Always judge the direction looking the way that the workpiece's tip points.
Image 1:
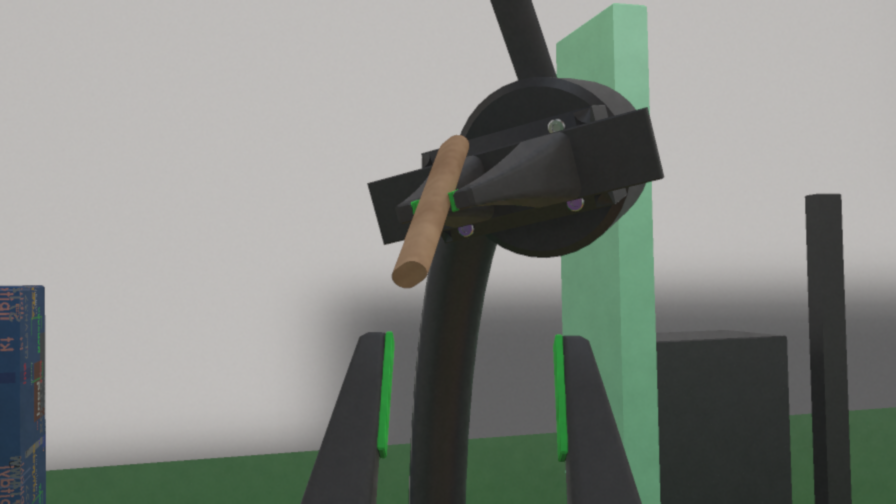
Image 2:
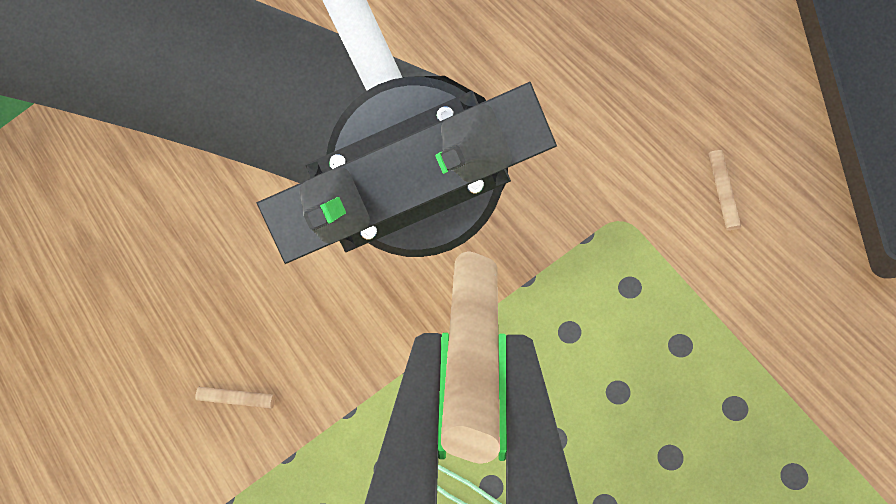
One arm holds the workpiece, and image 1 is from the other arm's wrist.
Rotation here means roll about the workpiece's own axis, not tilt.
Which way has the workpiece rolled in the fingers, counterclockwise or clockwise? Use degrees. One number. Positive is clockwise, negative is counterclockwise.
23

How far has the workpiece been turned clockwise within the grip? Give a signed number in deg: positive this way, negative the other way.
23
